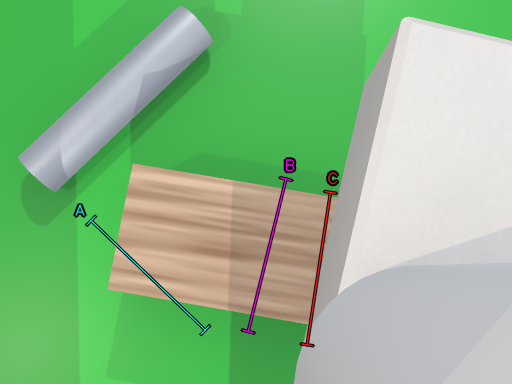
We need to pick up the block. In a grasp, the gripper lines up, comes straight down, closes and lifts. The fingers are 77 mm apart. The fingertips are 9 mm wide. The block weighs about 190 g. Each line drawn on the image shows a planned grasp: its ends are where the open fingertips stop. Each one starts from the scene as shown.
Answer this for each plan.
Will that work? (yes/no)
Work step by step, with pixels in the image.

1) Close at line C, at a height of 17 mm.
Open fingertips: (307, 344) and (330, 192)
Way in: clear.
The fingers overlap it by 33 mm from their tips.
Width at the pads: 57 mm
Once gripped, the pads press on it head-on.
Weight: about 190 g
Center of mass: (243, 248), 39 mm horizontally from the middle of where it's gripped
The pads can hold that.
Answer: yes

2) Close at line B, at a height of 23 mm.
Open fingertips: (248, 331) and (286, 179)
Way in: clear.
The fingers overlap it by 26 mm from their tips.
Width at the pads: 58 mm
Once gripped, the pads press on it about 5° from head-on.
Weight: about 190 g
Center of mass: (243, 248), 12 mm horizontally from the middle of where it's gripped
The pads can hold that.
Answer: yes
